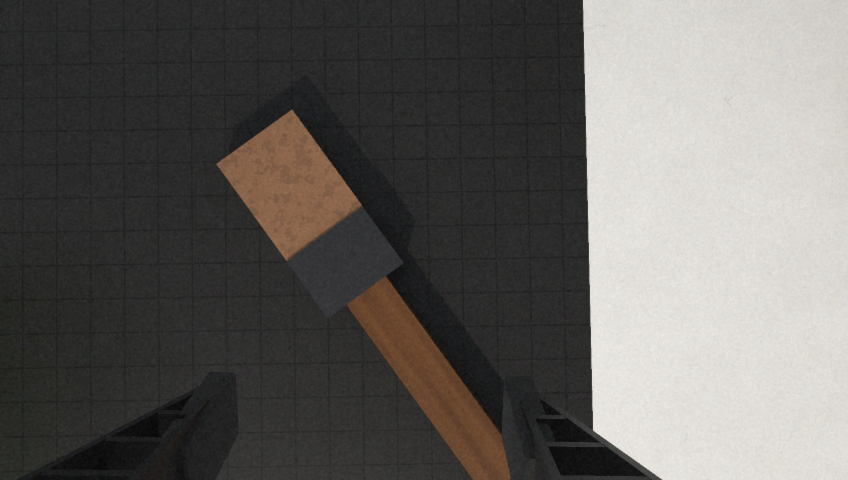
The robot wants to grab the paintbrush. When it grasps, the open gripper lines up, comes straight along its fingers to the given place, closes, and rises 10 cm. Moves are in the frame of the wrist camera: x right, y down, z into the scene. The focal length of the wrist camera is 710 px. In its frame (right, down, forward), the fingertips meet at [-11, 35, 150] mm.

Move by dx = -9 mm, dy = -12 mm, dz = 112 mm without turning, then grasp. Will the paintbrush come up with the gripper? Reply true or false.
false

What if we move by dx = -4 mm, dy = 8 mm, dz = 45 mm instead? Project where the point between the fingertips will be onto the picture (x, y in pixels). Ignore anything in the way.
[368, 396]

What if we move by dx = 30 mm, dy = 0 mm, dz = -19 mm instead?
[522, 430]

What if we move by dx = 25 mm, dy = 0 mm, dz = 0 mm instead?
[487, 405]

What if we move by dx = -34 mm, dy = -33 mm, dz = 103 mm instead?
[297, 245]

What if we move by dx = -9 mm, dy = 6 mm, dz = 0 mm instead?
[327, 435]

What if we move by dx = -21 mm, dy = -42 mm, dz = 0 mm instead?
[273, 208]

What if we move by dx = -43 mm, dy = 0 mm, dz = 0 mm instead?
[166, 405]
